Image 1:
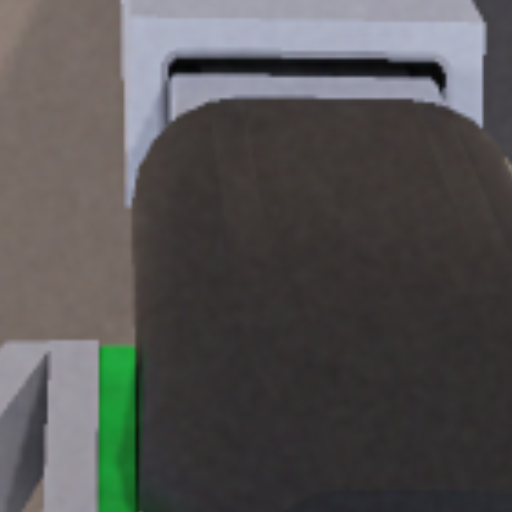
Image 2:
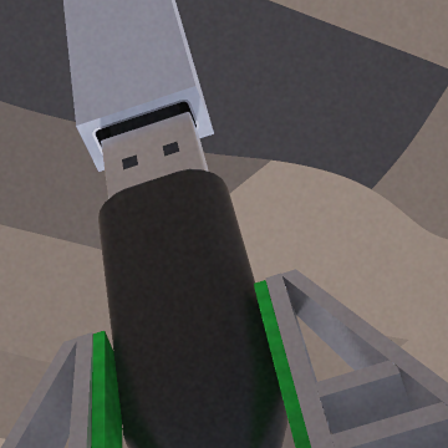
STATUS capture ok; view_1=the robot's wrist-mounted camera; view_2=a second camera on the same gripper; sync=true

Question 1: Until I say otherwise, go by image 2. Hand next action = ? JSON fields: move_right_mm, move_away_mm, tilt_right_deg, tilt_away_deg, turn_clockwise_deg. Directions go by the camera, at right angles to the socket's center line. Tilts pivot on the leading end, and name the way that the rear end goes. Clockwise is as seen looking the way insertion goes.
{"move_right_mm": -0.3, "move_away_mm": 0.1, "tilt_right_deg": 0, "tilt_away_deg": 0, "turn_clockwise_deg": 0}

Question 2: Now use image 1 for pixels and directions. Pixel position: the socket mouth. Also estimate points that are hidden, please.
(305, 114)

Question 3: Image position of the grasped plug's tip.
(301, 124)

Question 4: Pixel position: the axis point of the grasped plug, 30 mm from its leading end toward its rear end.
(365, 381)

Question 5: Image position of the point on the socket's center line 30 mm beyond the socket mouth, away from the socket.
(369, 361)

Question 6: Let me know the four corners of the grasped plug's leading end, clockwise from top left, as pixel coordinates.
(170, 72), (435, 77), (433, 176), (167, 171)

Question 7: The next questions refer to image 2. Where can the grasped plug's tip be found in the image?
(149, 137)

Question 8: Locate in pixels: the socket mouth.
(146, 129)

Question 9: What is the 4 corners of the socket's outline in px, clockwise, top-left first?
(93, 131), (186, 99), (198, 128), (106, 158)

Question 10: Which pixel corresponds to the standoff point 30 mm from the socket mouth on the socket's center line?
(184, 323)

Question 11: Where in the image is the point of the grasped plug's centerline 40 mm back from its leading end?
(208, 427)

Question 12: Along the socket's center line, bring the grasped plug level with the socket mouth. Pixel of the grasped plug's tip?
(148, 129)

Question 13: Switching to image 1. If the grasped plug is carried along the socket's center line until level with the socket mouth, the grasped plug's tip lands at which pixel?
(299, 114)

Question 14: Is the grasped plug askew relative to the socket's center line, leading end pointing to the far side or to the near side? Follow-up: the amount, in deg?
0 degrees
